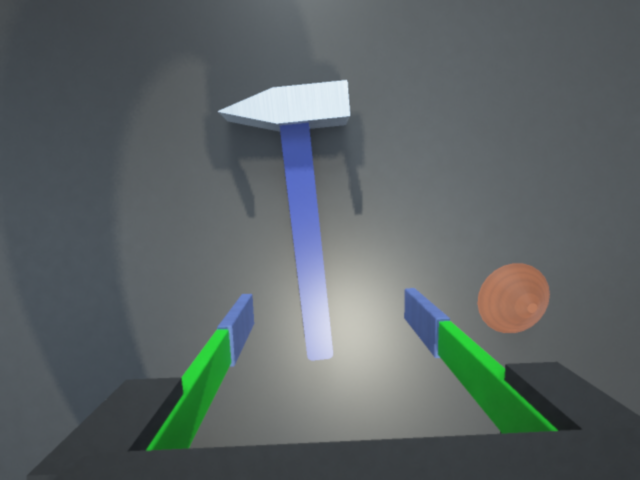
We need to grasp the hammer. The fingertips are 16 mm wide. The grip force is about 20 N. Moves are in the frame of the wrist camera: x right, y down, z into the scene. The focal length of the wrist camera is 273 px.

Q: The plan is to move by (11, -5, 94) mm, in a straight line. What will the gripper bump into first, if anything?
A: Nothing

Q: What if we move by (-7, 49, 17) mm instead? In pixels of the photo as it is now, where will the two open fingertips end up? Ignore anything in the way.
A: (249, 377) and (385, 371)

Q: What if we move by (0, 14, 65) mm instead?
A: (272, 306) and (380, 302)
